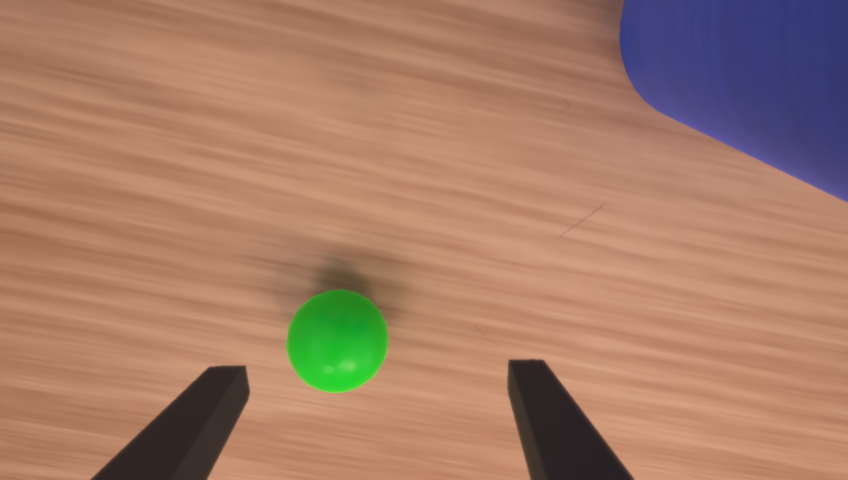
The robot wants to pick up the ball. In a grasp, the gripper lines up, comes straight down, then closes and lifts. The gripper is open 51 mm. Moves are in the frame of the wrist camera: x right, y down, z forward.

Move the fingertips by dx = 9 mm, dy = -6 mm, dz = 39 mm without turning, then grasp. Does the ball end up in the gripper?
No

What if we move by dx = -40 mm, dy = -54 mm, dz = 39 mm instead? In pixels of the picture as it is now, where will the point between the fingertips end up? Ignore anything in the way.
(248, 140)

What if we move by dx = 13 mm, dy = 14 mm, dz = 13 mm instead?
(440, 420)

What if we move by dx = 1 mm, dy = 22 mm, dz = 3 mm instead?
(386, 478)

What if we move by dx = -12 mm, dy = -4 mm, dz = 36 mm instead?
(345, 324)

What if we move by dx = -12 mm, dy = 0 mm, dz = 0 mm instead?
(315, 376)

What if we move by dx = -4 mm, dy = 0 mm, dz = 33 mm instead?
(374, 340)
